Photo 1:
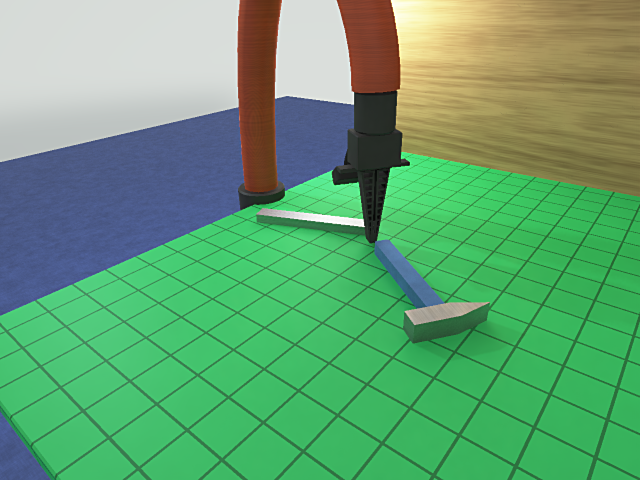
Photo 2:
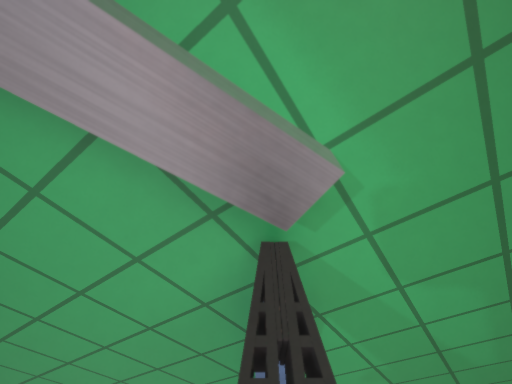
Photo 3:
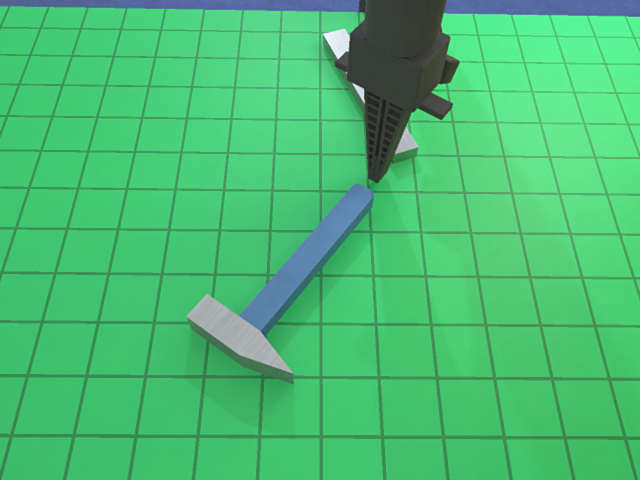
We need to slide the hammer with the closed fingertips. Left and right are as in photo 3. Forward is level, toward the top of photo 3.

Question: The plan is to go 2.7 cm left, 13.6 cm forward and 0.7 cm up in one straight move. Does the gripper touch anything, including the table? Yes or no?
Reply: Yes
